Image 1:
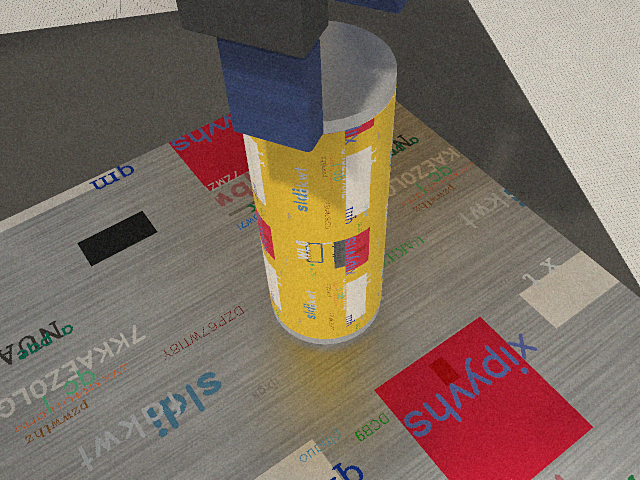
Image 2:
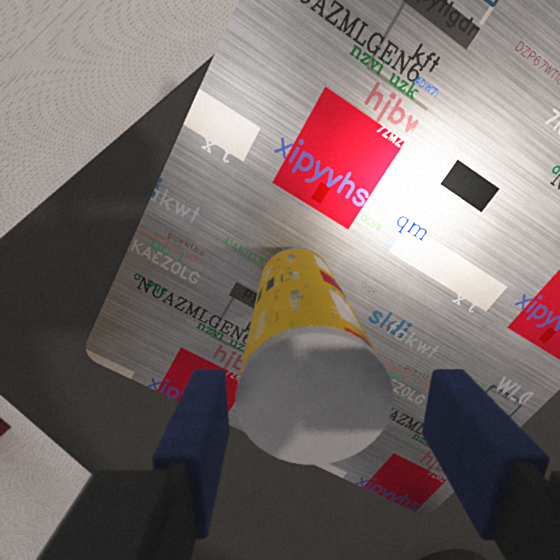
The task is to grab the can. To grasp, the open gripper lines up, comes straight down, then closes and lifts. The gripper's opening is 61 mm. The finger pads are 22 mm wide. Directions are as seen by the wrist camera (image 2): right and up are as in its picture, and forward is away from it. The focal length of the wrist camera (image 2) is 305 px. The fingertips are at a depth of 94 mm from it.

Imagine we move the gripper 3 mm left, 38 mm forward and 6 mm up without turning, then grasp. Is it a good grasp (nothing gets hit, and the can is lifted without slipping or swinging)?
Yes

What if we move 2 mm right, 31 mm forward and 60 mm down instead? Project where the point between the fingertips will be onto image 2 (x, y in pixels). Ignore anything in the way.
(320, 517)
